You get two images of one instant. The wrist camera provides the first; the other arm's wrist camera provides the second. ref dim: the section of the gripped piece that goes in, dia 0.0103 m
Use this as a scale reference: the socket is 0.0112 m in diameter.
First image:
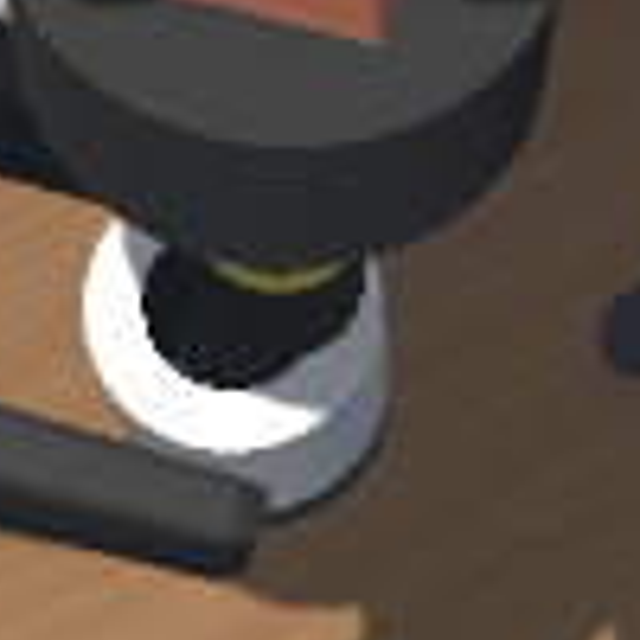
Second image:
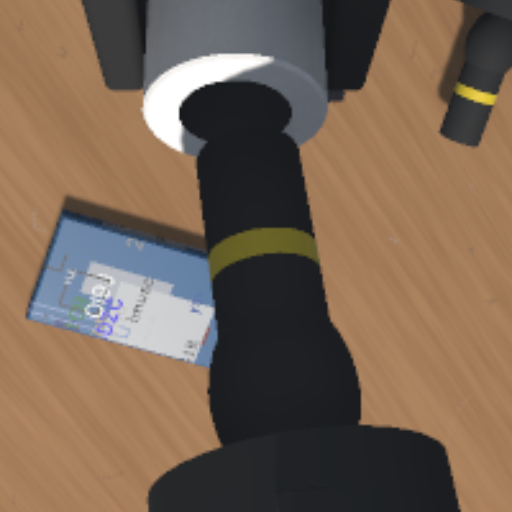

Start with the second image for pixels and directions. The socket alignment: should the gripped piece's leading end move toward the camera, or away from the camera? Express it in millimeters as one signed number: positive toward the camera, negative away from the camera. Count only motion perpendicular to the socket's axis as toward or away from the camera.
2.8

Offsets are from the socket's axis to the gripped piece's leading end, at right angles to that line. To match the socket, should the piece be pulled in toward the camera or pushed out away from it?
Pulled in

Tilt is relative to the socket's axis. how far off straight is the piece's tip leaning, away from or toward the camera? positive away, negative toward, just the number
-1.7°

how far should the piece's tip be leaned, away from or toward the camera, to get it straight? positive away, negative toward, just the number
+1.7°

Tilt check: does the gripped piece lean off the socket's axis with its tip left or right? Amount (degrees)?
Left, 6.9°

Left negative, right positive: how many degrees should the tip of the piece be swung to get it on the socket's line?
6.9°
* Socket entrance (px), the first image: (232,301)
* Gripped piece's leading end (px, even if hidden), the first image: (278,282)
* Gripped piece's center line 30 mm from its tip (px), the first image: (281,59)
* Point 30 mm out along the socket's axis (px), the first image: (191,145)
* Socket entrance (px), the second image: (235,114)
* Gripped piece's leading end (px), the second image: (246,153)
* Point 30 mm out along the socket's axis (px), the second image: (236,403)
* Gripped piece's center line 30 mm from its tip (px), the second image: (292,448)
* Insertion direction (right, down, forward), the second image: [0.00, -0.82, 0.57]
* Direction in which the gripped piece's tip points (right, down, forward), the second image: [-0.12, -0.83, 0.54]
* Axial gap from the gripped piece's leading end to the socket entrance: 2.9 mm
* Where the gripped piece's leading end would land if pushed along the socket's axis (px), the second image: (246,130)
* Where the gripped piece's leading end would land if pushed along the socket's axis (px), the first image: (281,294)
